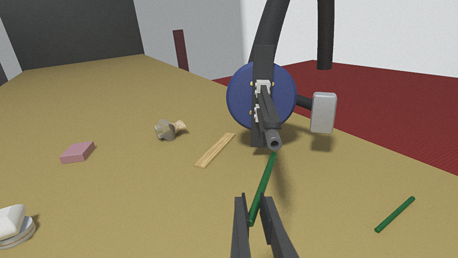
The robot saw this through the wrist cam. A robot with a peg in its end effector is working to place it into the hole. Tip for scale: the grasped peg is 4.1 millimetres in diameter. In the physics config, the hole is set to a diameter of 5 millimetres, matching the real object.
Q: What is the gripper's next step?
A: Tilt the peg's back end 17° right and 3° towards the camera, pivoting on its tip. Shift the peg 2.1 mm right and 6.2 mm towards the camera. Then slide it straight in.
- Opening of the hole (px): (274, 144)
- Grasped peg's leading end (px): (273, 154)
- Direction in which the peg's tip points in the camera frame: [0.33, -0.42, 0.84]
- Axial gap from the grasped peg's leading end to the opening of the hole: 0.7 mm
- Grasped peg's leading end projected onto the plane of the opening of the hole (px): (273, 154)
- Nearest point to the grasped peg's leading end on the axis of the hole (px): (274, 144)
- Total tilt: 18°
